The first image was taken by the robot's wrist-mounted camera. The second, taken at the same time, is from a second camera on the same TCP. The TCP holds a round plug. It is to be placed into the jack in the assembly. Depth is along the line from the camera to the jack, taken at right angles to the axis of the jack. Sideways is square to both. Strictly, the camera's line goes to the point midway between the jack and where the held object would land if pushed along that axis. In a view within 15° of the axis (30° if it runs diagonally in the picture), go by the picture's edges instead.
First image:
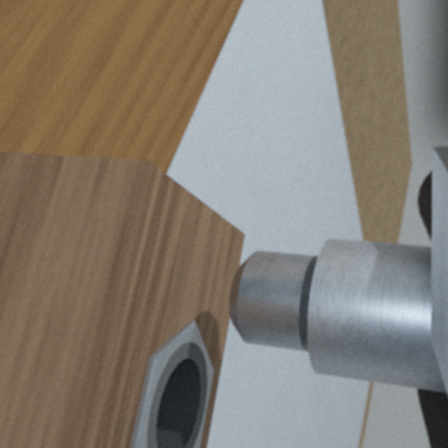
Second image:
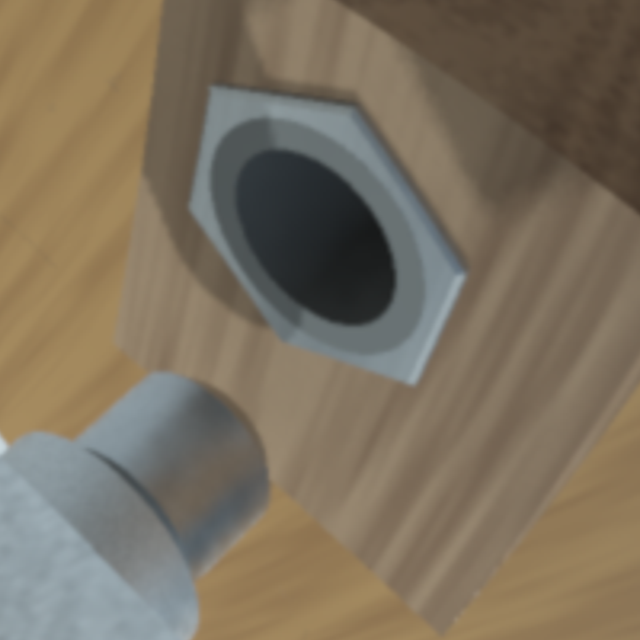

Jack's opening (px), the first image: (179, 408)

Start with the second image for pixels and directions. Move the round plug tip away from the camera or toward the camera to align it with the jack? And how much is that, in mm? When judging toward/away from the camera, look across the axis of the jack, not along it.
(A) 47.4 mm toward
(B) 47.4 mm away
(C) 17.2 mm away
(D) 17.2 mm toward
D

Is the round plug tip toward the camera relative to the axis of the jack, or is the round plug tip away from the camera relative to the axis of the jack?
Away
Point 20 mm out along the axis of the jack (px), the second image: (138, 403)
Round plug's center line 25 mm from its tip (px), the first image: (397, 312)
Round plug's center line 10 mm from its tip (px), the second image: (137, 509)

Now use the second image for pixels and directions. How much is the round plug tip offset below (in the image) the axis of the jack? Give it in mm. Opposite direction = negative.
5.5

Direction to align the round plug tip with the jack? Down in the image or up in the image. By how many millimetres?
Up, 5.5 mm

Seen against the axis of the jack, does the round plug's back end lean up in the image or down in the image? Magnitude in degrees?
0°

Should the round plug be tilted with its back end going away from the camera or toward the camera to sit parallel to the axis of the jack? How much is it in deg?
0°
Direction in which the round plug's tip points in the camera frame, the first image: [-0.96, -0.04, 0.29]
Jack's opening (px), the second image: (314, 239)
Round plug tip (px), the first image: (241, 294)
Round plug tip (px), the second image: (219, 431)
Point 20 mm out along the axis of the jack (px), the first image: (304, 430)
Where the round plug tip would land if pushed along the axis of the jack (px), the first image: (202, 290)
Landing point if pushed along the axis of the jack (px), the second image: (270, 381)
